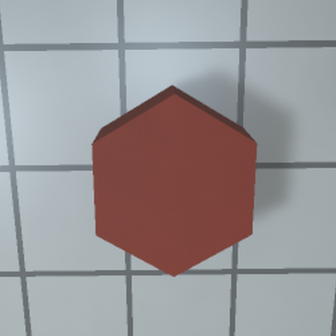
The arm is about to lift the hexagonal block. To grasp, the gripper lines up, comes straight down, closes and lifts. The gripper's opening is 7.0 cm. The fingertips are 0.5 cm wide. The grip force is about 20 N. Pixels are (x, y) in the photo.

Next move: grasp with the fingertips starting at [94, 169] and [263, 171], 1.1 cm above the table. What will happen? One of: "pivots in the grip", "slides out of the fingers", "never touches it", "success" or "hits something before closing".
success
